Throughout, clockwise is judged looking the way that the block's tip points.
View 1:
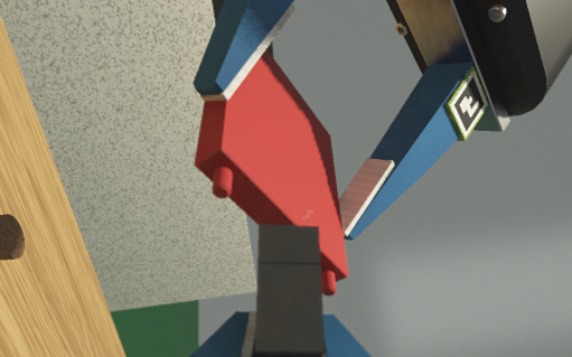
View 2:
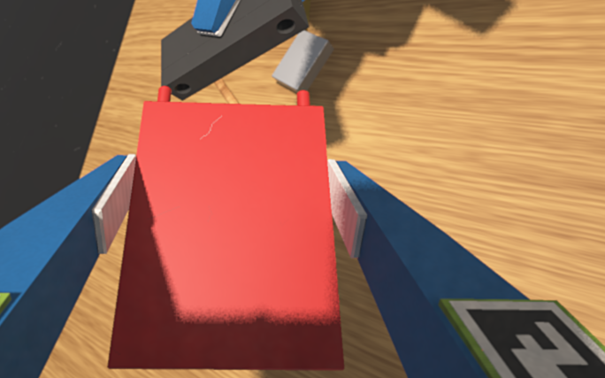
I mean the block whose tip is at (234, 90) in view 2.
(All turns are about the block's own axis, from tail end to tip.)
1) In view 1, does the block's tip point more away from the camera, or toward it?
toward
